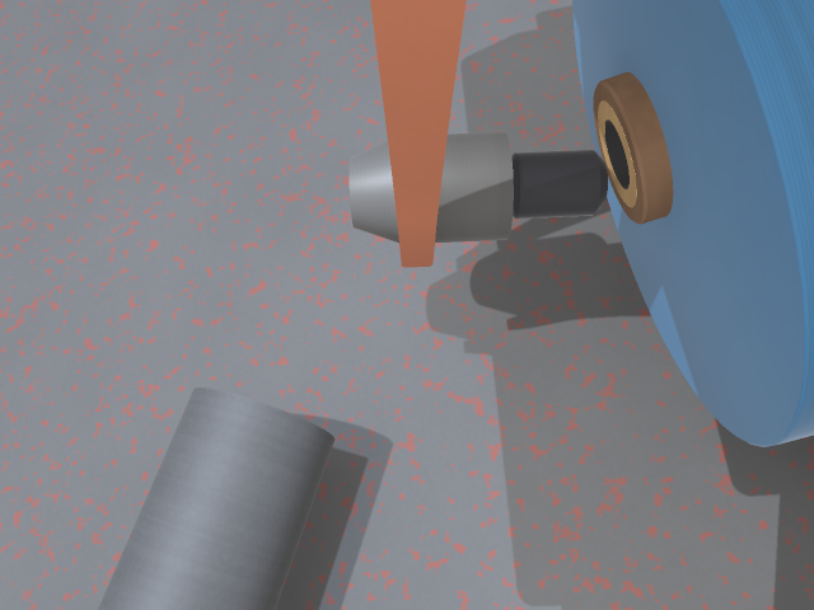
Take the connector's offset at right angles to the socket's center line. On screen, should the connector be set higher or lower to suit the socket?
higher
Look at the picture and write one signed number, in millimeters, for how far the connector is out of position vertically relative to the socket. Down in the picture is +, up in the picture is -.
+3.0 mm
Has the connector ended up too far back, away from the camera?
Yes
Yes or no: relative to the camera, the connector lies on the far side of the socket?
Yes
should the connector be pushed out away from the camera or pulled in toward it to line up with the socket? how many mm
pulled in toward the camera, 4.5 mm
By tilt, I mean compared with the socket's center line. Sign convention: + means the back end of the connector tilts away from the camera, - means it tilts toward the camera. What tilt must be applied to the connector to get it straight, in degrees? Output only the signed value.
+5
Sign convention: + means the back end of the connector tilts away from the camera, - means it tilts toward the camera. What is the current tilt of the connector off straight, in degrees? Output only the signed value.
-5
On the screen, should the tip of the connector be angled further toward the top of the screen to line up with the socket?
Yes
